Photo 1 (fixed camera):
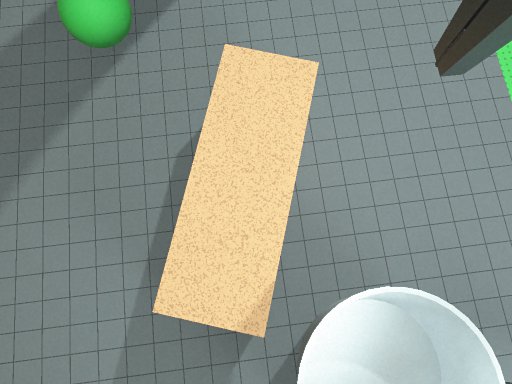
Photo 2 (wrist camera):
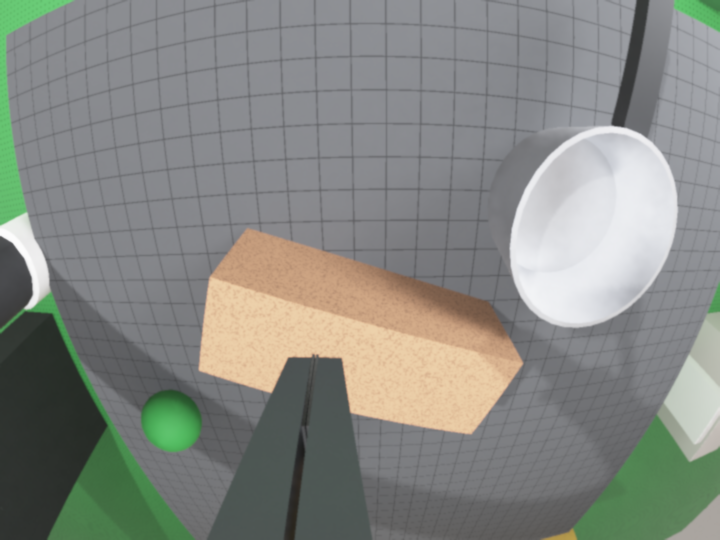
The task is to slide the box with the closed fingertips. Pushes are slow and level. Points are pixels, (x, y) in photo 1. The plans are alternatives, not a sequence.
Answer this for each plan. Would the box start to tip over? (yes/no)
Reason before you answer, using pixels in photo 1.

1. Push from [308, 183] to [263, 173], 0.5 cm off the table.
Center of mass: [243, 190]
The push is 0.5 cm up, and the edge of the base is 3.9 cm past the center of mass.
Tipping takes table friction over about 7.8, and most tables have less.
Answer: no

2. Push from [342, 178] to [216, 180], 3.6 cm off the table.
Center of mass: [243, 190]
The push is 3.6 cm up, and the edge of the base is 4.0 cm past the center of mass.
Tipping takes table friction over about 1.1, and most tables have less.
Answer: no
